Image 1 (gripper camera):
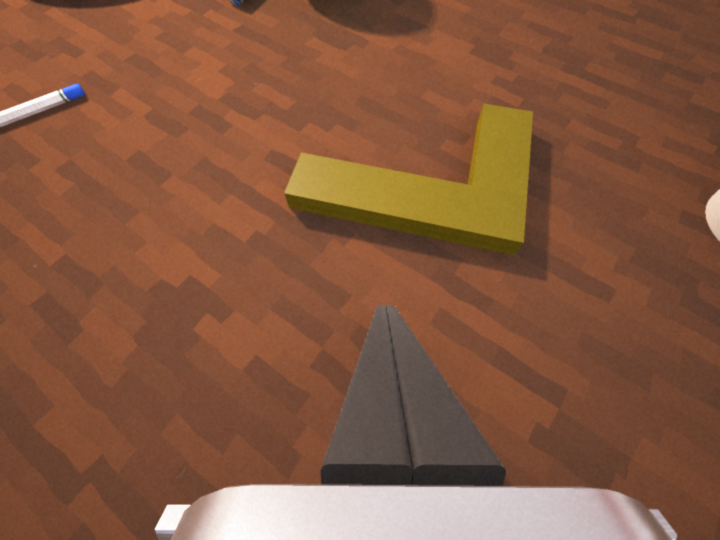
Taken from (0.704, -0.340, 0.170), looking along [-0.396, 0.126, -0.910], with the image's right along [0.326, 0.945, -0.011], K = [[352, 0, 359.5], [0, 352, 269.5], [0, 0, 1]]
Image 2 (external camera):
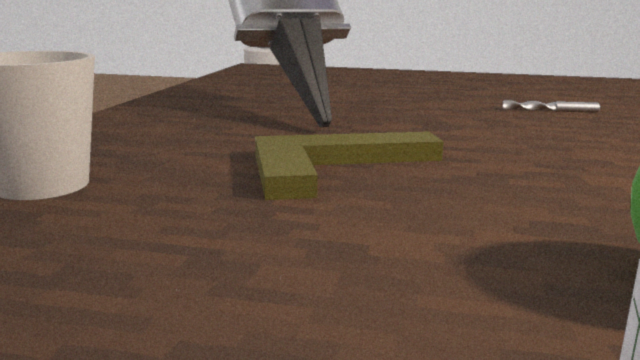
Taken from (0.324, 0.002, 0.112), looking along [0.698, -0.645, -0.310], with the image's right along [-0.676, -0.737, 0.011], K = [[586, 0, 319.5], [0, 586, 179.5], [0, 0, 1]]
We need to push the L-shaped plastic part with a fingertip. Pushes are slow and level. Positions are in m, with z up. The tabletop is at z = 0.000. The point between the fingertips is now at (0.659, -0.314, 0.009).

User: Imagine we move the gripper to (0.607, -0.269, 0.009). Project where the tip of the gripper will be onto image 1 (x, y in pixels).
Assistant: (428, 200)

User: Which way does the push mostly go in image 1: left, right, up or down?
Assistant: up

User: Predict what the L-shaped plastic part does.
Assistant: It slides along with almost no turn.
